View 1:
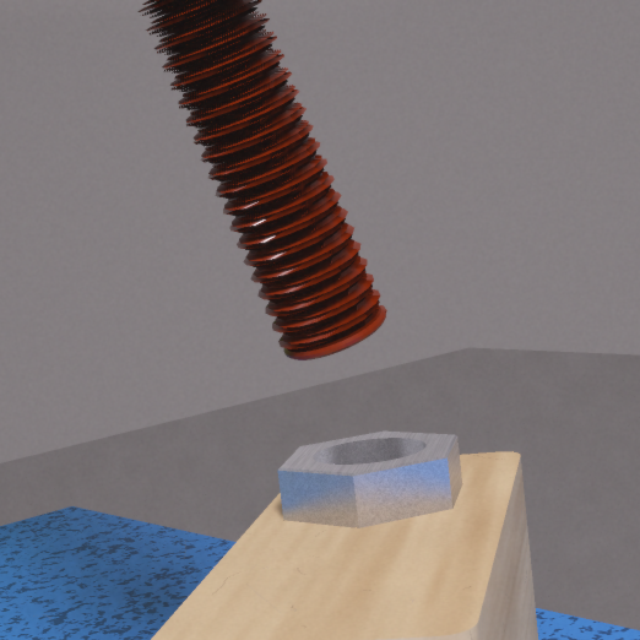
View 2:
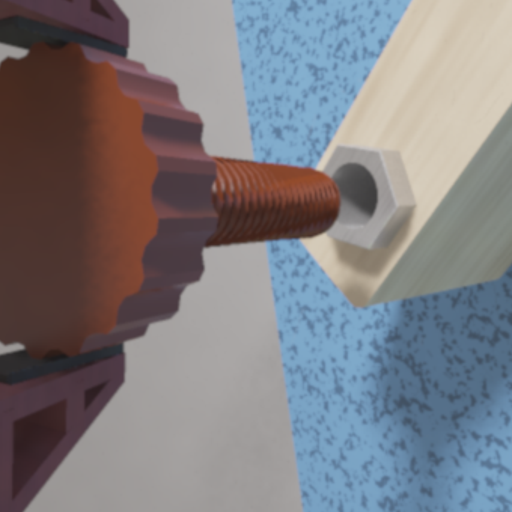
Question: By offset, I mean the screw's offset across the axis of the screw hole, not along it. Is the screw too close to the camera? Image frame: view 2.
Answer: Yes.

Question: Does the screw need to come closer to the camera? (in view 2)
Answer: No.

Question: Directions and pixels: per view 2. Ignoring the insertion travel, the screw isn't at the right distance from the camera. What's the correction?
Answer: Move it farther from the camera.

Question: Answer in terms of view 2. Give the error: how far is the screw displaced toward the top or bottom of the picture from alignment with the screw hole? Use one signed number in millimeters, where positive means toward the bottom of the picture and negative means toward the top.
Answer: +2 mm

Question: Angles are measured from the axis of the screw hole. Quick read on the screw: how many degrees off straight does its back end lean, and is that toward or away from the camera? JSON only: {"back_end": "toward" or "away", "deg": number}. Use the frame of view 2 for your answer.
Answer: {"back_end": "toward", "deg": 19}

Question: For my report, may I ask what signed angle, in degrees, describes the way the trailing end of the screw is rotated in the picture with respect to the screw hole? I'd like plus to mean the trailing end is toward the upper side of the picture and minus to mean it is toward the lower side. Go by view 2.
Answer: +2°

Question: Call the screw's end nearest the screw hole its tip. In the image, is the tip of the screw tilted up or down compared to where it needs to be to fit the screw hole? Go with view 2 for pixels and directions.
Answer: down
